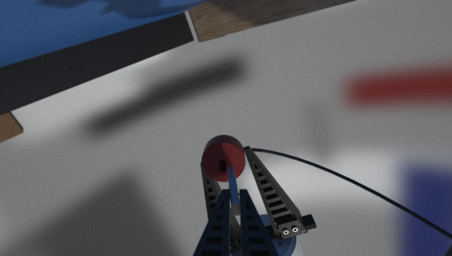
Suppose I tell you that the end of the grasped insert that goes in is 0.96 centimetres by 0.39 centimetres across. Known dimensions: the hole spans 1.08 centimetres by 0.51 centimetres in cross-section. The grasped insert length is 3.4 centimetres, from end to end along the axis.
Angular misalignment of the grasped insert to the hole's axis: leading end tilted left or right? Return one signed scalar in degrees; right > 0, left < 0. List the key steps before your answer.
Leading end at (230, 169)
30 mm back along its center line: (235, 204)
If it were straight, that would be at (229, 193)
The difference has a component of 6.9 px right
At about 1.66 px/mm, that's 6.9 / 1.66 = 4.2 mm
Its back end leans asin(4.2 / 30) = 8° that way, so its leading end points left
So: -8
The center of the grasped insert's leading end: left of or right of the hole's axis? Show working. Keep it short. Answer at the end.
Leading end at (230, 169), hole at (222, 166)
Gap along the axis ≈ 8.5 mm
Pushed straight in, it lands at (230, 164)
Its miss has a component of 7.6 px right
Scale that way ≈ 1.33 px/mm
Offset = 7.6 / 1.33 = 5.7 mm
So: right
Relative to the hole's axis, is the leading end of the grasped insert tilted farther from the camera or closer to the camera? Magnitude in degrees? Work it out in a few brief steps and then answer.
If it were straight, the grasped insert would be seen about 27° from end-on
It's seen about 45° from end-on
Its back end leans 45 - 27 = 18° farther from the camera, so its leading end points closer to the camera
So: 18 degrees closer
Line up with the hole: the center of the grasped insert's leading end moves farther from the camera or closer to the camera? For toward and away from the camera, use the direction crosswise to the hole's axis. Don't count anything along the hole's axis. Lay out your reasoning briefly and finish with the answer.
Leading end at (230, 169), hole at (222, 166)
Gap along the axis ≈ 8.5 mm
Pushed straight in, it lands at (230, 164)
Its miss has a component of 2.6 px closer to the camera
Scale that way ≈ 1.21 px/mm
Offset = 2.6 / 1.21 = 2.1 mm
So: farther
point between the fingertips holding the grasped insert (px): (234, 191)
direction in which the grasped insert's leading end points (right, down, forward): [-0.10, -0.57, 0.82]
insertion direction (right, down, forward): [0.03, -0.30, 0.95]
